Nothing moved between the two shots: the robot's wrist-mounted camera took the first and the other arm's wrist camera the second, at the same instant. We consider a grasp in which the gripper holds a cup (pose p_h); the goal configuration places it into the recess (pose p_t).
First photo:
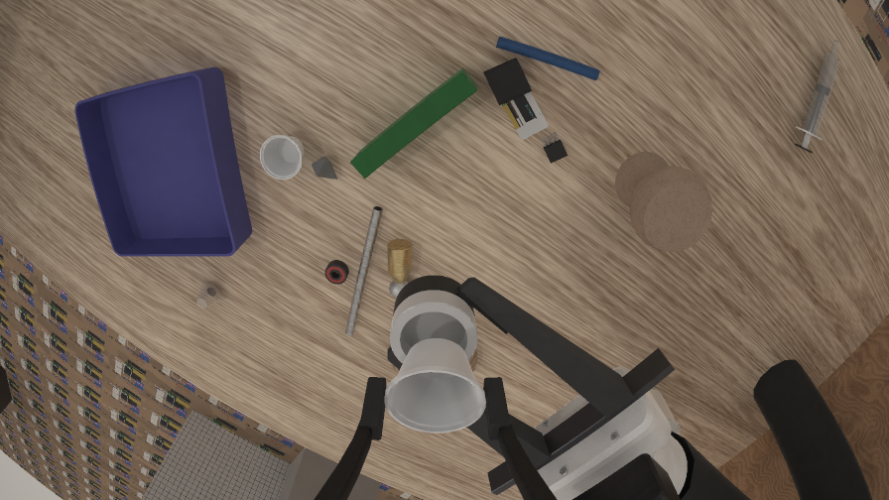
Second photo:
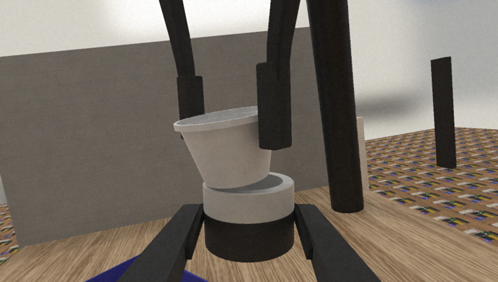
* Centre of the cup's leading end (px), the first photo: (437, 359)
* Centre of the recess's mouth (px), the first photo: (433, 340)
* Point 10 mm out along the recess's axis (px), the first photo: (433, 355)
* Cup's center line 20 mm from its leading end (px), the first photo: (435, 398)
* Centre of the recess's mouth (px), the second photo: (248, 180)
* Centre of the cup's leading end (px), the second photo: (237, 176)
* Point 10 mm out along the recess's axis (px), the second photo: (247, 155)
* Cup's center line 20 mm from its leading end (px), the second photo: (227, 122)
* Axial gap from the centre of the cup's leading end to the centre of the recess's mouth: 3 mm
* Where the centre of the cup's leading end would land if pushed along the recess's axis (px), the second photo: (237, 184)
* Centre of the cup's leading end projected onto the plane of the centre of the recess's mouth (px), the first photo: (437, 354)

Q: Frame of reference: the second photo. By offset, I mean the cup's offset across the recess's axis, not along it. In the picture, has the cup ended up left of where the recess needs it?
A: Yes

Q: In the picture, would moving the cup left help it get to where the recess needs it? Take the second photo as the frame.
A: No

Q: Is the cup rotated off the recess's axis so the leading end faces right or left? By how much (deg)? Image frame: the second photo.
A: Right, 8°

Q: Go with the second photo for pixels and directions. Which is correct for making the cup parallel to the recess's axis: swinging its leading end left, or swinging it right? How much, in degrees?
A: Left, 8°

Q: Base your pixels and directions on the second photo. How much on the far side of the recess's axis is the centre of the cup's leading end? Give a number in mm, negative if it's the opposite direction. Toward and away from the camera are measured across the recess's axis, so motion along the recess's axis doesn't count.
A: -6

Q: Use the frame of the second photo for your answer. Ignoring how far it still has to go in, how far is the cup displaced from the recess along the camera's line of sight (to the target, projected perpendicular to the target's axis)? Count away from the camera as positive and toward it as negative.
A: -6 mm

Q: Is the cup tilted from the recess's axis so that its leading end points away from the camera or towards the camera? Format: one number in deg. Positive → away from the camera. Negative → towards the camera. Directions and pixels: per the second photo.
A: 5

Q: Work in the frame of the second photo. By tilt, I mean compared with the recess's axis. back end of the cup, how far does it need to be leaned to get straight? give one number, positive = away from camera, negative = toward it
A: +5°
